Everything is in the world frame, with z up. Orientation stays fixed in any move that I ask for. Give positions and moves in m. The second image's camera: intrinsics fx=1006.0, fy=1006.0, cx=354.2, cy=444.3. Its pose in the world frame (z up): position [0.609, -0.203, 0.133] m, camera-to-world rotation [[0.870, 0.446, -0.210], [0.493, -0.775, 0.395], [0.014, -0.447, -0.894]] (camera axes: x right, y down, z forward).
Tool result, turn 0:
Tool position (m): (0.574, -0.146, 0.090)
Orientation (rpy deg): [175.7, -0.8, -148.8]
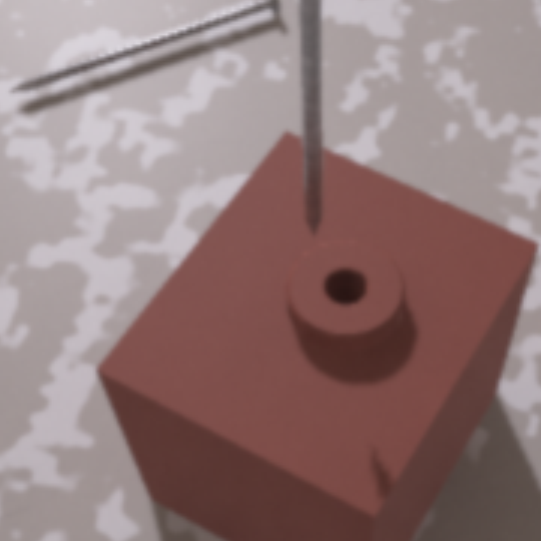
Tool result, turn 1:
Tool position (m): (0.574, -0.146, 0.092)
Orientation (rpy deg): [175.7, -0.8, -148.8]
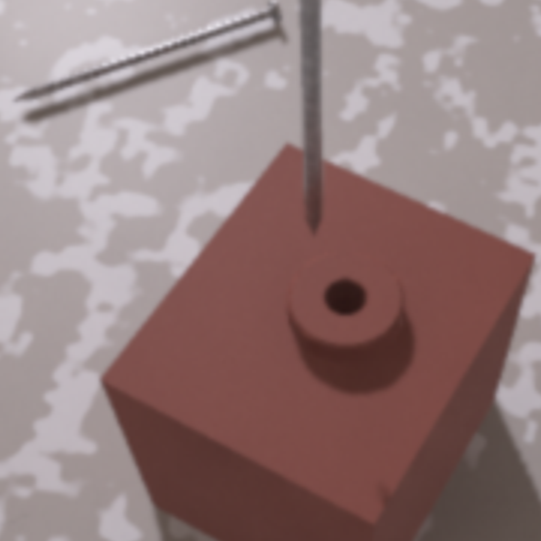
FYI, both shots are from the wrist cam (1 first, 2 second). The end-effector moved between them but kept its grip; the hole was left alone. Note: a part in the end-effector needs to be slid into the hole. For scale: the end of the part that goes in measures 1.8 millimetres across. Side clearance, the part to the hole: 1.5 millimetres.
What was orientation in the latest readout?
[175.7, -0.8, -148.8]
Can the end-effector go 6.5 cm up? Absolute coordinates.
(0.574, -0.146, 0.157)
